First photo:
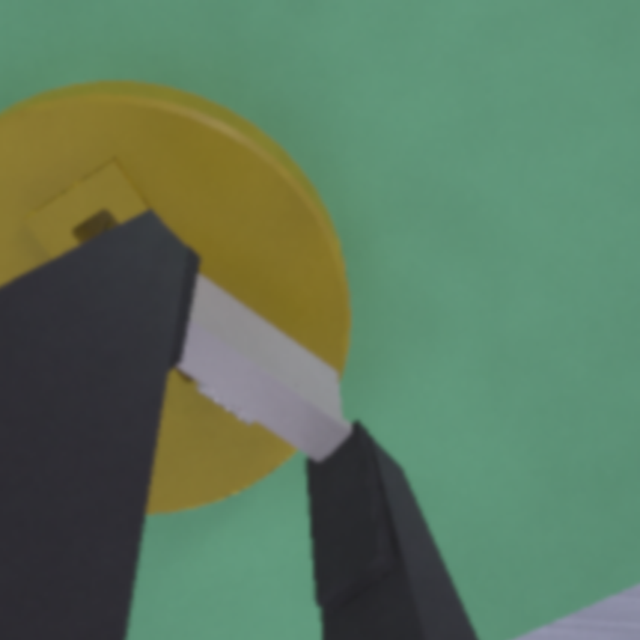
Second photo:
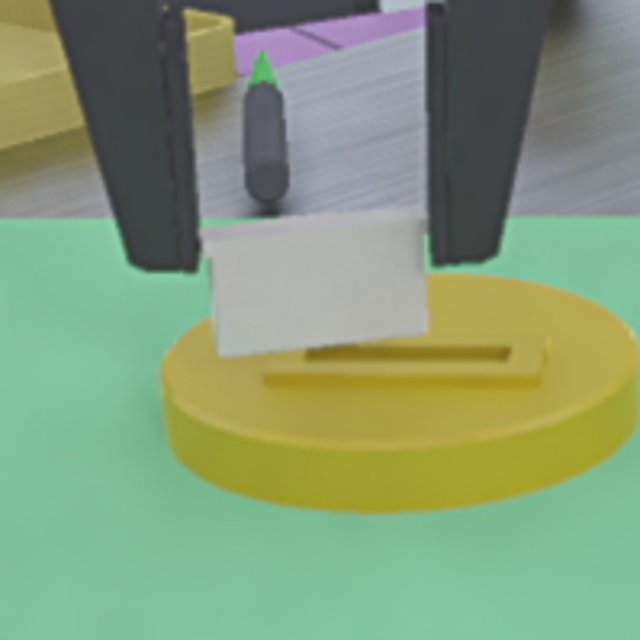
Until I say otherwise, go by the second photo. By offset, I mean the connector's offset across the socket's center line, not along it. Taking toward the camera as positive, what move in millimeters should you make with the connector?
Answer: -8.9 mm

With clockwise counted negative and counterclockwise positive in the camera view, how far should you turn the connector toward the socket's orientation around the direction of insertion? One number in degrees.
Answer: -20°

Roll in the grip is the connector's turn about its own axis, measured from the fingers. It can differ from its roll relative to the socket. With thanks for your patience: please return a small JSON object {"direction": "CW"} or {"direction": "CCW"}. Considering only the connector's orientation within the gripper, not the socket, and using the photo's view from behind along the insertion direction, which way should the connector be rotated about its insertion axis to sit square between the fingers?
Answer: {"direction": "CW"}

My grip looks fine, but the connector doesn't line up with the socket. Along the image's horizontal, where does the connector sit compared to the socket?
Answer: To the left of it.
